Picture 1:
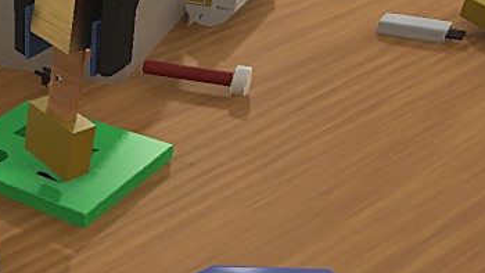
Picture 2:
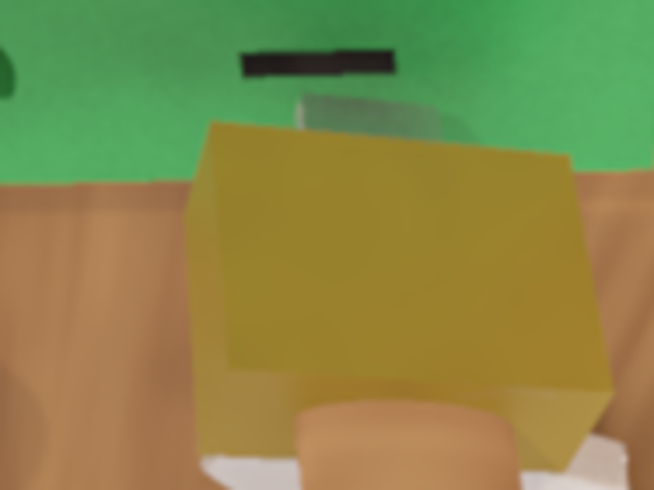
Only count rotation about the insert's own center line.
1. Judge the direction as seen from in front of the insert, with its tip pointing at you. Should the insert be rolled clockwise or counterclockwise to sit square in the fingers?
clockwise

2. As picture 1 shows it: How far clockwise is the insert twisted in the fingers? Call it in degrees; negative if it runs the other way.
17

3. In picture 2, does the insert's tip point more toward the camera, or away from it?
away
